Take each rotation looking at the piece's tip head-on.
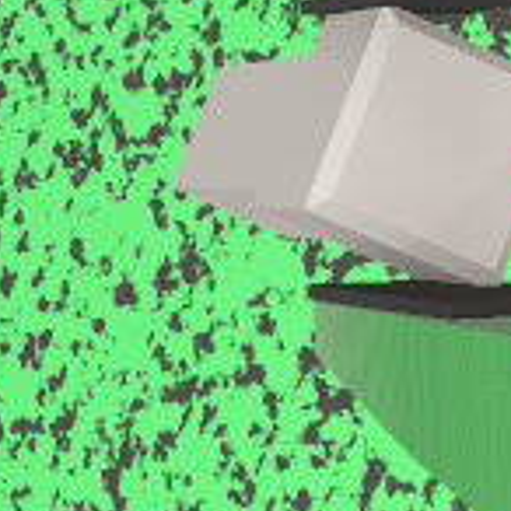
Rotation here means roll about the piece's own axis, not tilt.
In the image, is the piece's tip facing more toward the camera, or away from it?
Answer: Away
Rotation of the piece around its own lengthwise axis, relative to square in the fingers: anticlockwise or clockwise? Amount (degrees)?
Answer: Anticlockwise, 24°
